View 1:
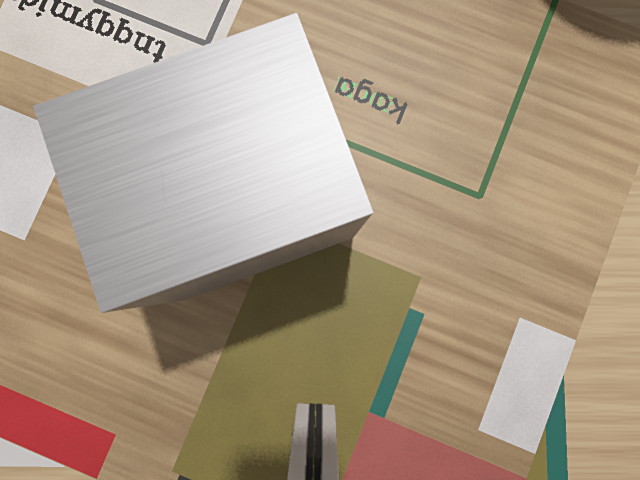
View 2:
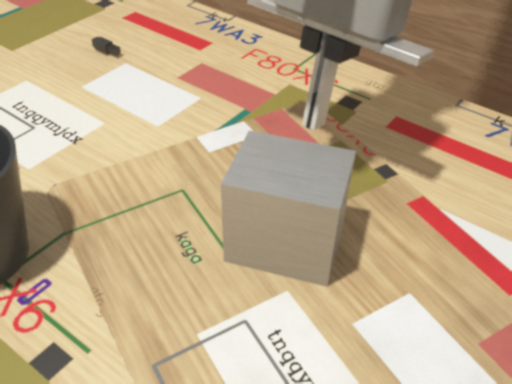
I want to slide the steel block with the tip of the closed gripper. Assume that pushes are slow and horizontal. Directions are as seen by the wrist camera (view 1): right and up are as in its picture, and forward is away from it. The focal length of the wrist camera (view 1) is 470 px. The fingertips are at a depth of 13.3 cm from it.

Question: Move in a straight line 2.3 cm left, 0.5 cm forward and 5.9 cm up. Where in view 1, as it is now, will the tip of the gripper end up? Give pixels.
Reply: [238, 221]

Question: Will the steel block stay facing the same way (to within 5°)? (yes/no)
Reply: yes

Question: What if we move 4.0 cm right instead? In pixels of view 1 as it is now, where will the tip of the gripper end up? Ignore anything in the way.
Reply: [456, 428]

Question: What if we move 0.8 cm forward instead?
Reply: [316, 417]
